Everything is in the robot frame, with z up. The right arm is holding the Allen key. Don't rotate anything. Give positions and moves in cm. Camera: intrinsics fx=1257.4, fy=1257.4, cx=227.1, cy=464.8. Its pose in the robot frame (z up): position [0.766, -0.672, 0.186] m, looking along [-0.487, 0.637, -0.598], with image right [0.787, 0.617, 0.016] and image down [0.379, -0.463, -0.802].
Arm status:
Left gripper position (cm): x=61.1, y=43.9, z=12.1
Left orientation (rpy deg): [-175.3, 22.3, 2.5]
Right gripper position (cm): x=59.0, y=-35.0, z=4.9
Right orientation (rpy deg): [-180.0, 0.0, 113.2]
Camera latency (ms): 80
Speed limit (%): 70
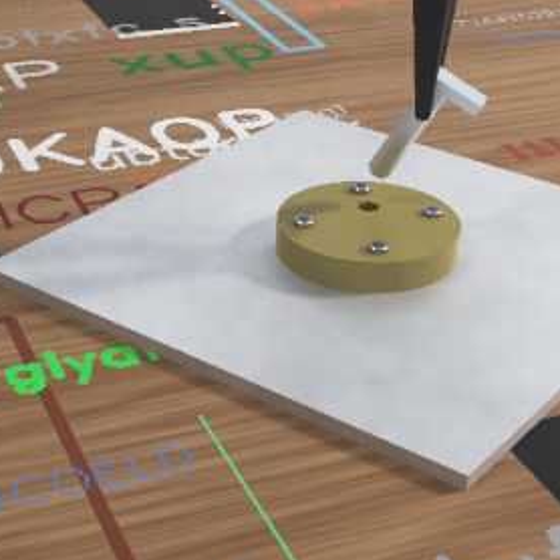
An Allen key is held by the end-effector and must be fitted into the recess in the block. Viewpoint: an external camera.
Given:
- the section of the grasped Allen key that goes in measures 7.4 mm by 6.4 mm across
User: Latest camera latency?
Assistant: 80 ms
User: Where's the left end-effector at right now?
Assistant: x=61.1, y=43.9, z=12.1
